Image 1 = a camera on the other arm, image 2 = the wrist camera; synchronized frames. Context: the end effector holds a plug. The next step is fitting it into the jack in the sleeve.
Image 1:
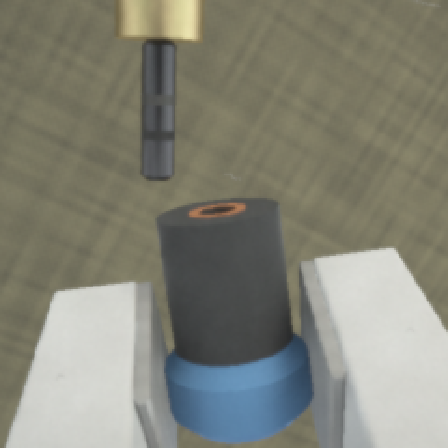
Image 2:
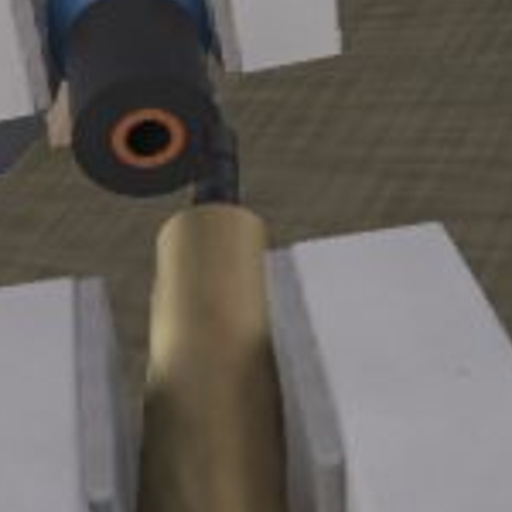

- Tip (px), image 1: x=157, y=179
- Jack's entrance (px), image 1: x=217, y=210
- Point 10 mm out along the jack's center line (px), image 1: x=205, y=118
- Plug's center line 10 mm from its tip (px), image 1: x=158, y=81
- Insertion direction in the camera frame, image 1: [0.12, 0.98, 0.18]
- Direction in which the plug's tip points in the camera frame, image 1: [-0.04, 0.98, 0.21]
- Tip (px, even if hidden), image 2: x=217, y=137
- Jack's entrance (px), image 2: x=148, y=138
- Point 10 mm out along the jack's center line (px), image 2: x=161, y=211
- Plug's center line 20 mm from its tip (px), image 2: x=214, y=307
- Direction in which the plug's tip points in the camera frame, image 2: [0.04, -0.59, 0.81]
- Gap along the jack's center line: 4.5 mm
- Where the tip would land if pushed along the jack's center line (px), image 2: x=208, y=106
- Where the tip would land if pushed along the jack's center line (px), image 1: x=163, y=221

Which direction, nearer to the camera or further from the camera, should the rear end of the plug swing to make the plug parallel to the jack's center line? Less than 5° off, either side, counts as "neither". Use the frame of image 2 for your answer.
neither

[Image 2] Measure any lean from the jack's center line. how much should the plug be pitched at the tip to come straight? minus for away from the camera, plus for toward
+2°

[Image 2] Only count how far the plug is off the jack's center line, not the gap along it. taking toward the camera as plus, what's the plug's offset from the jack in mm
+2.0 mm

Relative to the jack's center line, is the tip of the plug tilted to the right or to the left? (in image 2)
Right

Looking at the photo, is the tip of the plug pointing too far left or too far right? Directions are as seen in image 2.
It's pointing too far right.
